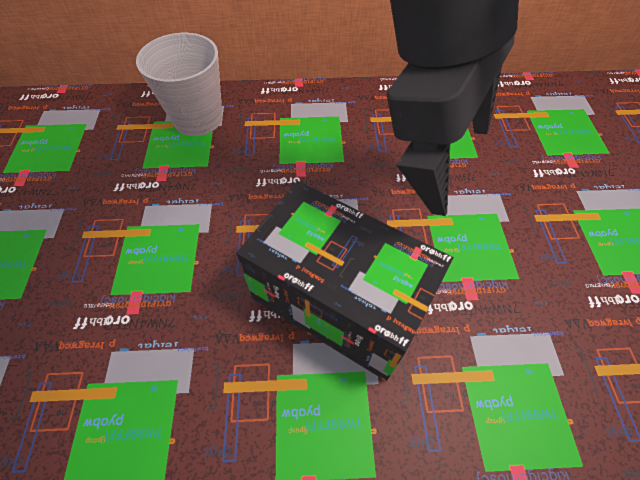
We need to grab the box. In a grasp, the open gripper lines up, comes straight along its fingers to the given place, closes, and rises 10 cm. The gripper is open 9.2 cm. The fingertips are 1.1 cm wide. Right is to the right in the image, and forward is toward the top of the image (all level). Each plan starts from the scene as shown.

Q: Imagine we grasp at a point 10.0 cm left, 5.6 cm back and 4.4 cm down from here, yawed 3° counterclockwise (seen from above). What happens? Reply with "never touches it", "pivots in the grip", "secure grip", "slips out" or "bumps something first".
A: secure grip

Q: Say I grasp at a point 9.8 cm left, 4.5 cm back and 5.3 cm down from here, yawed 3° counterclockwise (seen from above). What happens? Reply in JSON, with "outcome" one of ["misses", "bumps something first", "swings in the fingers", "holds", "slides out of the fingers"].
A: {"outcome": "bumps something first"}

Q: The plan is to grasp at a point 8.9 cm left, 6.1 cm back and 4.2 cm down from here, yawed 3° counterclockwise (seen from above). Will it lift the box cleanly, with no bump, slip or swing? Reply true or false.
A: true

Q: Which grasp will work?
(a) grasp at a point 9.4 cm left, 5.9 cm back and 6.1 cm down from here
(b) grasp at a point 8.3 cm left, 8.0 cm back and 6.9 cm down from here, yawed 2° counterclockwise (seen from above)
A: (a)

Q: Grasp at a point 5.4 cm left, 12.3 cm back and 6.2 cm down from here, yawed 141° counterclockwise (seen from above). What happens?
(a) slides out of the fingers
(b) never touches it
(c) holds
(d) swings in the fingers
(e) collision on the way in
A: a

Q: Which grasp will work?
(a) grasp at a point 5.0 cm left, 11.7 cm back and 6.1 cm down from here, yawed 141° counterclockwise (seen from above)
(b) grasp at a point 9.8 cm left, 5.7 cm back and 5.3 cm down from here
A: (b)

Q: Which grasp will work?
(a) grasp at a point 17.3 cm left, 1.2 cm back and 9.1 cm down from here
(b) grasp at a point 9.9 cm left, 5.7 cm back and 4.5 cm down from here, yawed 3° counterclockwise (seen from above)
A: (b)

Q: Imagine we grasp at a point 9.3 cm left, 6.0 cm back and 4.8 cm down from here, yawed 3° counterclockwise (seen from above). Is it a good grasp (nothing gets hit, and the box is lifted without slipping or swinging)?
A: Yes.

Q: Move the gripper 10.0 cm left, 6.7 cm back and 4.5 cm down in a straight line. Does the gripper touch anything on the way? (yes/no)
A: yes

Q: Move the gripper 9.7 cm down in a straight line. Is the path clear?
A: No
